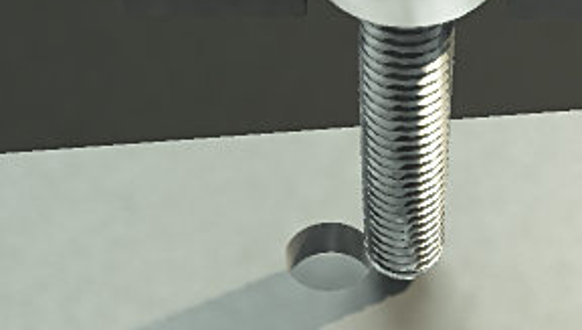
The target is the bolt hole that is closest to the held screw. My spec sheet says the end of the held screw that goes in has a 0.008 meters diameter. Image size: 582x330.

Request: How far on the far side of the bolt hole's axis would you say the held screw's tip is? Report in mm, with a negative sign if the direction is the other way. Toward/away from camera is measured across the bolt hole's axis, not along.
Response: 0

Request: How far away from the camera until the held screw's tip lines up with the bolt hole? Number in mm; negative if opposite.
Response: 0

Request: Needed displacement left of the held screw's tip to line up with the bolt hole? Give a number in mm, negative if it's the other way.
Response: +7

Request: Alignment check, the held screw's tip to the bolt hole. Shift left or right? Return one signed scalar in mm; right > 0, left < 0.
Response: -7

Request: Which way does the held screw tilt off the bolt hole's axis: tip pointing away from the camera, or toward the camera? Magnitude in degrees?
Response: Away, 12°

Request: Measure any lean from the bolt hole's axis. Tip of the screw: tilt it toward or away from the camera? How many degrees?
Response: Toward, 12°

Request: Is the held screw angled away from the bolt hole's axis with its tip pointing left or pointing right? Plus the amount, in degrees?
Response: Right, 1°

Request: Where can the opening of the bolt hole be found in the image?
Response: (329, 255)

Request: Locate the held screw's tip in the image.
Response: (403, 245)

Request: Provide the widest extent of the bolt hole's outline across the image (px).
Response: 90 px

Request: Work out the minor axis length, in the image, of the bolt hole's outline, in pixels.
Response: 68 px

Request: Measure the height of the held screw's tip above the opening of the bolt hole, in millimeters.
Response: 2 mm

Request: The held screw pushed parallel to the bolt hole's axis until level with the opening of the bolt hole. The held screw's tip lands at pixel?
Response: (403, 258)

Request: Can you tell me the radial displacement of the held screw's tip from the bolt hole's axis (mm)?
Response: 7 mm
